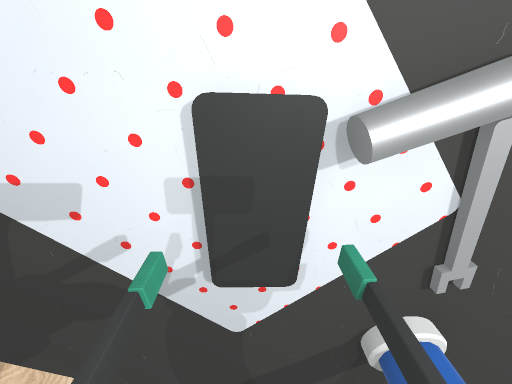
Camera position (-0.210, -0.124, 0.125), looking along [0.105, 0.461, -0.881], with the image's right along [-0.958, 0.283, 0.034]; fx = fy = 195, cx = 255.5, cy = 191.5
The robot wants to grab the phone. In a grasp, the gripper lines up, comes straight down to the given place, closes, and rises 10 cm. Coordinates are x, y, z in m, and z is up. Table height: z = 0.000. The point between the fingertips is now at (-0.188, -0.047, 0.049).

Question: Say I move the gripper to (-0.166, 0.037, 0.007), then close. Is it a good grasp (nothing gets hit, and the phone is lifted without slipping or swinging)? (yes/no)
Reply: no

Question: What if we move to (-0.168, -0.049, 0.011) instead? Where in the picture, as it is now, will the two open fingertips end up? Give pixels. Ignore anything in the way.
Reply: (158, 223) and (289, 219)

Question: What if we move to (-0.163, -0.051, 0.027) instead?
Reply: (139, 238) and (284, 233)
